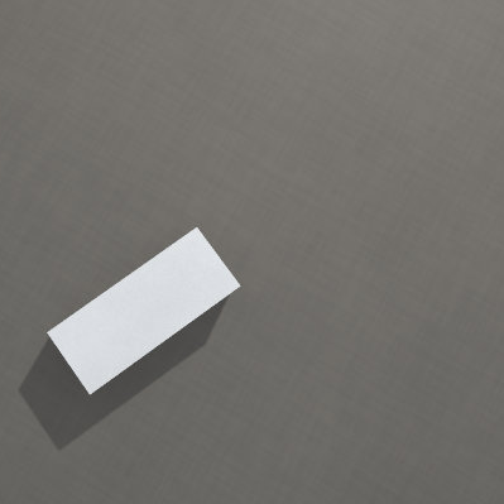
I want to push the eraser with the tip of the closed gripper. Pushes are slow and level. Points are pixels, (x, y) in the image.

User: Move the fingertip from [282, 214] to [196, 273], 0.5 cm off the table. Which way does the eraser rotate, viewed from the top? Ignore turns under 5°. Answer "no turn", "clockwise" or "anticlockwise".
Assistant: no turn

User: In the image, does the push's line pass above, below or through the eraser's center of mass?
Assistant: Through it

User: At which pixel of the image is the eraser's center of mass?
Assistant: [143, 310]
